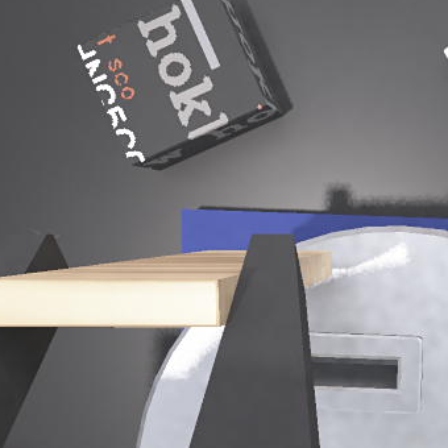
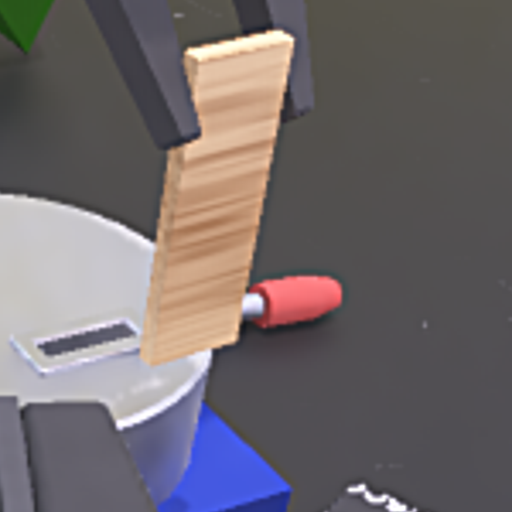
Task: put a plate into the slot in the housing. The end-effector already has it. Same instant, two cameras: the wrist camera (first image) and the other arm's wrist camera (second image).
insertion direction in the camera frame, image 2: [-0.04, 0.79, 0.61]
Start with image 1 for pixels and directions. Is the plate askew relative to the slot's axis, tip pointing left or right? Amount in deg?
left, 1 degree
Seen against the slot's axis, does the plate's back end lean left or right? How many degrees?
right, 1 degree
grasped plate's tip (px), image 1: [269, 263]
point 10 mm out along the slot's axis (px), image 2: [94, 294]
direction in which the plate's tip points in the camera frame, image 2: [-0.02, 0.80, 0.60]
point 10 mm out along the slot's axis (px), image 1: [324, 384]
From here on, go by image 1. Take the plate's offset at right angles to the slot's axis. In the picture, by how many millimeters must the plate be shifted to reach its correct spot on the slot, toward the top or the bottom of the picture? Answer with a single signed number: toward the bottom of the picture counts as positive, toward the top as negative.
+18.4 mm
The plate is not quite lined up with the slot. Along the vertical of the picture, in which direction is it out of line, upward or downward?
Upward
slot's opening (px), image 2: [88, 336]
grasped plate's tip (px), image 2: [187, 349]
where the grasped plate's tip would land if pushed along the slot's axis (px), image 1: [278, 261]
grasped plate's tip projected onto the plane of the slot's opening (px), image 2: [182, 376]
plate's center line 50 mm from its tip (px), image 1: [150, 291]
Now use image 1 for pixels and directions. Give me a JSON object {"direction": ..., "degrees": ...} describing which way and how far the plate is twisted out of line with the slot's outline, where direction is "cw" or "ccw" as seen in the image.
{"direction": "ccw", "degrees": 2}
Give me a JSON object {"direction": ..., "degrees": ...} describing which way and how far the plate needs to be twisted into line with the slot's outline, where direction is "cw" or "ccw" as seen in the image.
{"direction": "cw", "degrees": 2}
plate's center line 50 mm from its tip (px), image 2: [229, 106]
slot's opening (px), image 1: [335, 372]
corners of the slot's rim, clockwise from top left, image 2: [36, 341], [125, 319], [139, 332], [49, 355]
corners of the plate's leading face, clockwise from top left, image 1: [206, 250], [331, 250], [331, 275], [207, 275]
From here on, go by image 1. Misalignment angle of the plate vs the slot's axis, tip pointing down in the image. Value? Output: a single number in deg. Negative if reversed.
-1
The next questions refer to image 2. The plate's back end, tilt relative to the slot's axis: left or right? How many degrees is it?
left, 1 degree
